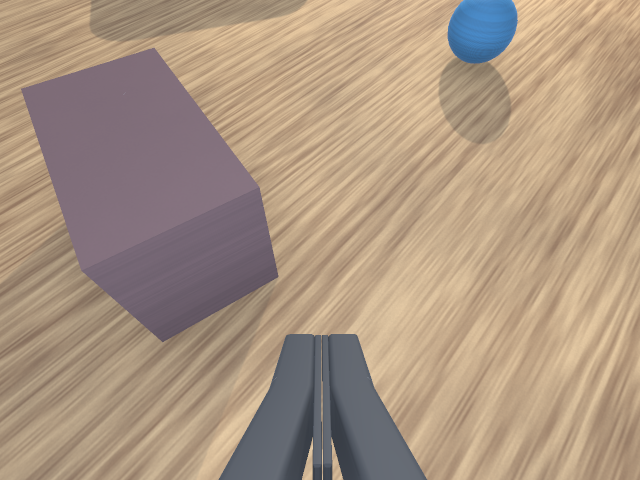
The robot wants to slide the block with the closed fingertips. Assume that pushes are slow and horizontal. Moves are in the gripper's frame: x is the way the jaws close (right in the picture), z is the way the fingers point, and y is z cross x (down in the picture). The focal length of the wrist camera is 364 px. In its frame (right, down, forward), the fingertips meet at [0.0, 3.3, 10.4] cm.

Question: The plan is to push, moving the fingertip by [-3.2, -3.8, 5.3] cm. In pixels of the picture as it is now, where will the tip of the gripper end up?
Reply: [237, 185]

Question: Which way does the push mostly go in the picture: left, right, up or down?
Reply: up

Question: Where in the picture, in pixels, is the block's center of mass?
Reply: [158, 189]

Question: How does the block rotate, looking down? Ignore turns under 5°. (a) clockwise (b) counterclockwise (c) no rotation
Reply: b

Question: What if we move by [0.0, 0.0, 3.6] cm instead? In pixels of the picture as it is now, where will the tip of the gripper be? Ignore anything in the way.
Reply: [321, 293]

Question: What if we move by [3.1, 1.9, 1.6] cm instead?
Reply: [412, 371]
